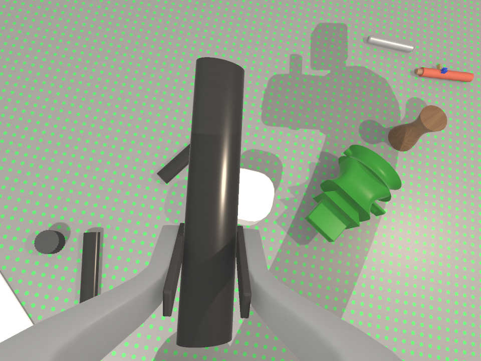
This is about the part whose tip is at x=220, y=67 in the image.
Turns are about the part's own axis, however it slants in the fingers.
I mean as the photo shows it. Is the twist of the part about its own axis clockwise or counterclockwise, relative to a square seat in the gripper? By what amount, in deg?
22° clockwise
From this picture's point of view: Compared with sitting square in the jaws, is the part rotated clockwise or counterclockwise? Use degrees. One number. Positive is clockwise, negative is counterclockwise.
+22
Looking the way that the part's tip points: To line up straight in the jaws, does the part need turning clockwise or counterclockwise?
counterclockwise
